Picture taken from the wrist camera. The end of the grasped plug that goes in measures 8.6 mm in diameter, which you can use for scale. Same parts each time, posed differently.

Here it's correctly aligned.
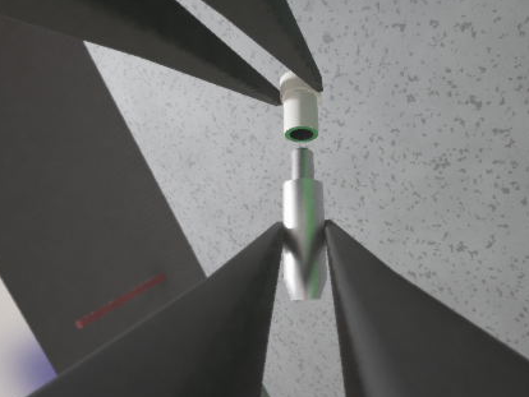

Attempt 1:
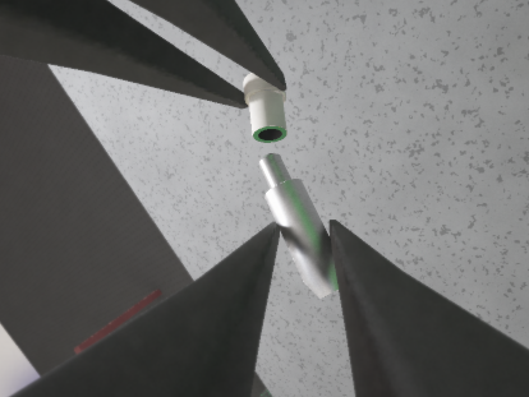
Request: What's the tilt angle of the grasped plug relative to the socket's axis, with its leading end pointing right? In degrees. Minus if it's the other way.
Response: -17

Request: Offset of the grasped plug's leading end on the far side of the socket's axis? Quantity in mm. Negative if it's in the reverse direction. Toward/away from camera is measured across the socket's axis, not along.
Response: +0.1
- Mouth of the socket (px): (270, 134)
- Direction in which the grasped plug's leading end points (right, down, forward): [-0.43, -0.86, 0.26]

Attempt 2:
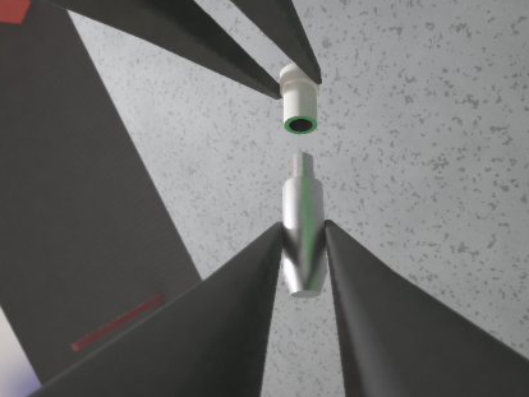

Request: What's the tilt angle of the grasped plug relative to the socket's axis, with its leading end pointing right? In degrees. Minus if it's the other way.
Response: 0

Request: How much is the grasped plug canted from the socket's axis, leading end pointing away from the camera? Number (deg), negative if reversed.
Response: +8

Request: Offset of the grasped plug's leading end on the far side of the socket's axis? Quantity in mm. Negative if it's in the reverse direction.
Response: +6.2
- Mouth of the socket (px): (300, 125)
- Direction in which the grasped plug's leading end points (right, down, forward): [-0.04, -0.87, 0.49]

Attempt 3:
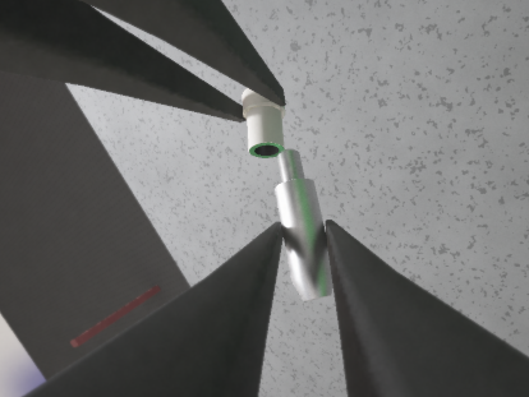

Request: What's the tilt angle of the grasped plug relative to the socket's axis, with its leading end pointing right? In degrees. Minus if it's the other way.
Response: -6

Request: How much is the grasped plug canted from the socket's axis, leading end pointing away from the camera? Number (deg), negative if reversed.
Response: +1

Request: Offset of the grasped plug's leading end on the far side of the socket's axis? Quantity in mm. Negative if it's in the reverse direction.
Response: +0.9
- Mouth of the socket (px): (266, 150)
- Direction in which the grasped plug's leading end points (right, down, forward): [-0.21, -0.93, 0.30]

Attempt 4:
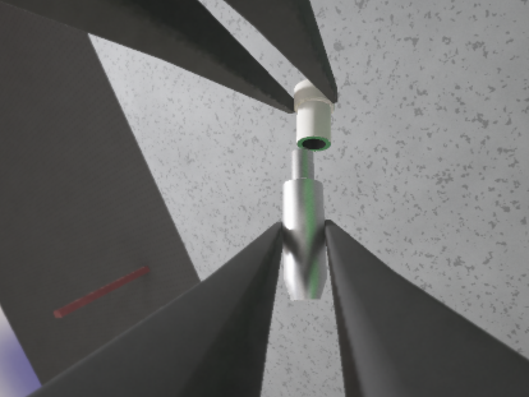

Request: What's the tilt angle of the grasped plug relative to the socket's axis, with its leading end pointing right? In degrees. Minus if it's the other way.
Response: -3

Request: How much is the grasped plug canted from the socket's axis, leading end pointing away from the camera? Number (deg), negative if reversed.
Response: 0

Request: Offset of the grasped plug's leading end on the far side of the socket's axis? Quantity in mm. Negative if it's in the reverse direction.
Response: -0.7
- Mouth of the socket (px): (313, 144)
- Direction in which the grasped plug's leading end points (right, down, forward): [-0.04, -0.95, 0.30]

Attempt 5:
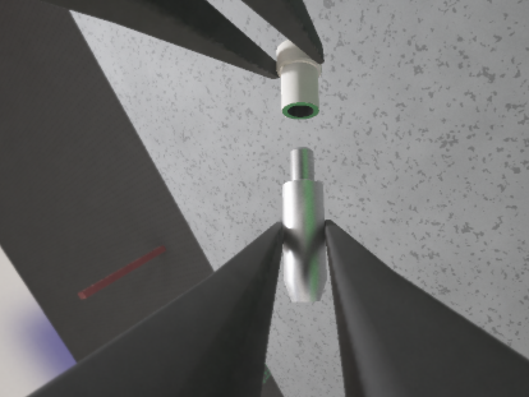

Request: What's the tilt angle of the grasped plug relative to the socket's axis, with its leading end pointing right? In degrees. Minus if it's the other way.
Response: 0

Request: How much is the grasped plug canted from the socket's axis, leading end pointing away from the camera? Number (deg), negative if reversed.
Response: 0

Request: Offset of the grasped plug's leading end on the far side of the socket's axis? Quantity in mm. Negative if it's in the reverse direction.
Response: +10.2
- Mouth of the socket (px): (300, 111)
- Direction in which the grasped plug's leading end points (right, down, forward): [-0.04, -0.97, 0.23]

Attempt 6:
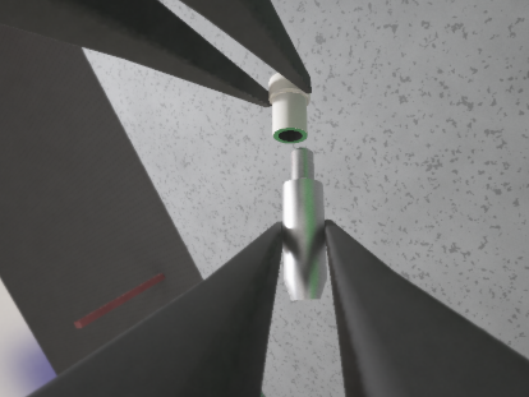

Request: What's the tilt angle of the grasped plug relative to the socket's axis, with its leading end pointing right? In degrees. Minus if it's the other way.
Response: 0

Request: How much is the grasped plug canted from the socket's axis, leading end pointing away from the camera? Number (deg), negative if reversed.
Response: 0
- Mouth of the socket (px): (290, 136)
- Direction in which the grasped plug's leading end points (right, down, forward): [-0.04, -0.95, 0.30]

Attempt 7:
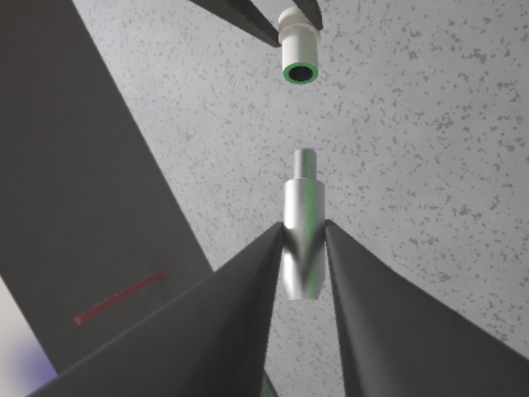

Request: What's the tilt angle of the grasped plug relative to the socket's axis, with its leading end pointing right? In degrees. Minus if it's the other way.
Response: +2

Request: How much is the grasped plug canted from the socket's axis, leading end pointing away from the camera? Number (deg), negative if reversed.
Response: 0

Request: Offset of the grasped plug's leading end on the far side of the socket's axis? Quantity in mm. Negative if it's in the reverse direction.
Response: +11.4
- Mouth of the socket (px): (300, 73)
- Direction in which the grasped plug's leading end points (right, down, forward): [0.00, -0.95, 0.31]
